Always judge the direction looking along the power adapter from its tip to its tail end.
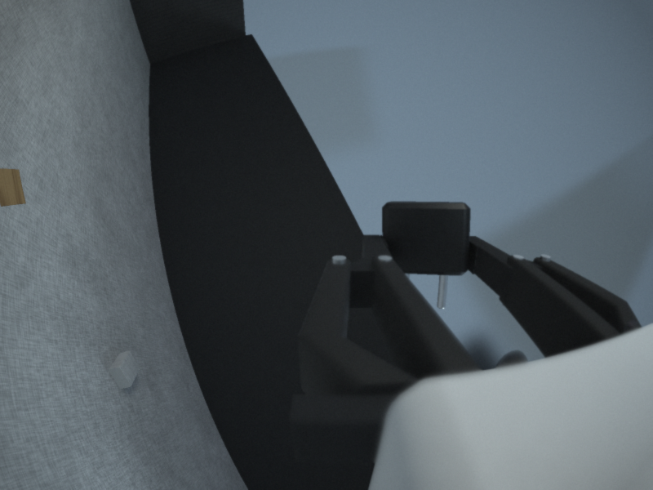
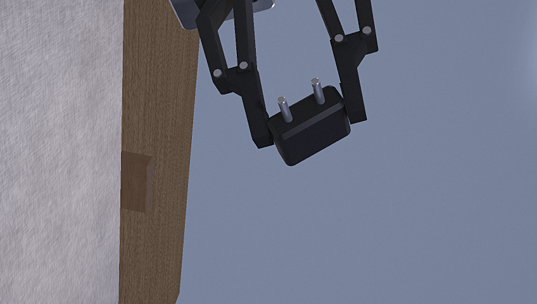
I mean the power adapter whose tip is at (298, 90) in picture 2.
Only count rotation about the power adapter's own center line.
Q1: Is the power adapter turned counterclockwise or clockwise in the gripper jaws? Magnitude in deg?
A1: 18° counterclockwise
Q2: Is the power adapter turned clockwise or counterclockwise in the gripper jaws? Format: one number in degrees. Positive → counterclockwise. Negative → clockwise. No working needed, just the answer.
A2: +18
